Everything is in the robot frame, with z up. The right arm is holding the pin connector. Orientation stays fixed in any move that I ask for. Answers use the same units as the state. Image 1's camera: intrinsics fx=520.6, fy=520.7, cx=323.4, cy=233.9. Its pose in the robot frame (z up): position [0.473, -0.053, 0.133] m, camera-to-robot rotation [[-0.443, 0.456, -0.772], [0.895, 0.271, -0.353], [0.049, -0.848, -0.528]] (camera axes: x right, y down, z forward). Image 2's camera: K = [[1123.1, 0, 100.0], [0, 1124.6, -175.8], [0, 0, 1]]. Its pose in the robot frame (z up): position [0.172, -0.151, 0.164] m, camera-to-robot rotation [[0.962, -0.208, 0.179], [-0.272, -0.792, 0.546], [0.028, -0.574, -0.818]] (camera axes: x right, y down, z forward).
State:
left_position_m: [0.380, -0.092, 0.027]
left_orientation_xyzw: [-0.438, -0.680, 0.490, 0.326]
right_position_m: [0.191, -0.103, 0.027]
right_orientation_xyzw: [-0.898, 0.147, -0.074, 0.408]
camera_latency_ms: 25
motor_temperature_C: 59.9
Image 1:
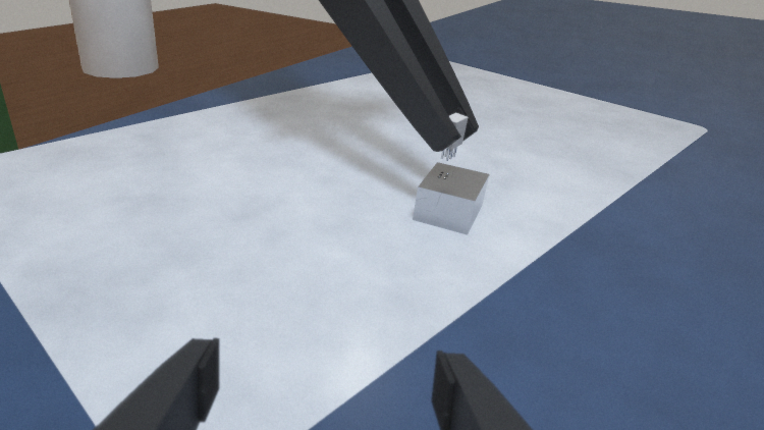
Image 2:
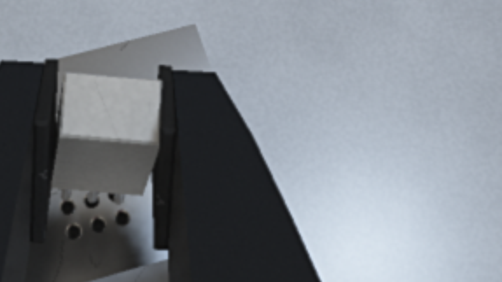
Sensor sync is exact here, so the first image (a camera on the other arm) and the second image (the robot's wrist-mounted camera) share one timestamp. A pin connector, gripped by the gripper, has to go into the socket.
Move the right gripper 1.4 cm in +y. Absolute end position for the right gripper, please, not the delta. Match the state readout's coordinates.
[0.191, -0.089, 0.027]
